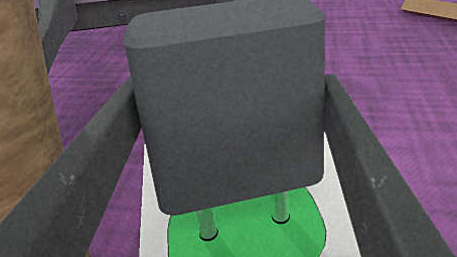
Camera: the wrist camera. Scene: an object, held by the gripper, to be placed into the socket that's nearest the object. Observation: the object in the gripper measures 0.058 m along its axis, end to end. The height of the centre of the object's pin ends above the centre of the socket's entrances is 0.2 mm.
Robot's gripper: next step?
It's lined up and straight, so slide it straight in.

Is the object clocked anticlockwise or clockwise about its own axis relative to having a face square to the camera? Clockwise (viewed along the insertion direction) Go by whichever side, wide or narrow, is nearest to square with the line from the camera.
Anticlockwise

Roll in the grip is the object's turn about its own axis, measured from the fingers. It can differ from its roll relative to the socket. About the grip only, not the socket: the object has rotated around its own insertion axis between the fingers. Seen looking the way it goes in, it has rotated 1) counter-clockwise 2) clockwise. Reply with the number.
1

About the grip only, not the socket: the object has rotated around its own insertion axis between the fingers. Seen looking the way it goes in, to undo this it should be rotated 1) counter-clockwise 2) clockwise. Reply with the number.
2
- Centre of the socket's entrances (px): (245, 224)
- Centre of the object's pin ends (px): (245, 224)
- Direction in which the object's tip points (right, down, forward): [0.07, 0.92, 0.39]
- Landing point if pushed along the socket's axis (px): (245, 224)
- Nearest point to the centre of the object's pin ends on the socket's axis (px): (245, 224)
